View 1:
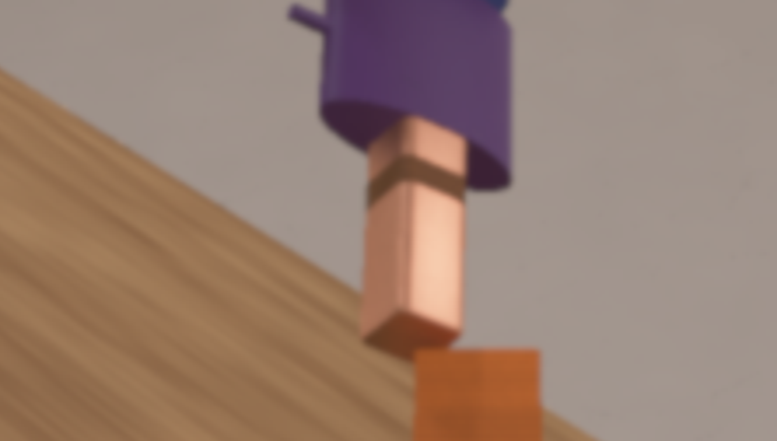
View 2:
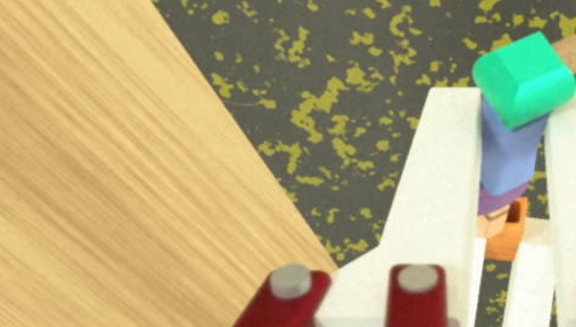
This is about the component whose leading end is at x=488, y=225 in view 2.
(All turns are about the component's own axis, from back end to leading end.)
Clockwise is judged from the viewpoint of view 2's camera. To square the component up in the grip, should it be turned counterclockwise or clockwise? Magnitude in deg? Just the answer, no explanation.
clockwise, 32°
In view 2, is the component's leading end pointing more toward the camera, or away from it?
away
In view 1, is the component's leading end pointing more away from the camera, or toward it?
toward
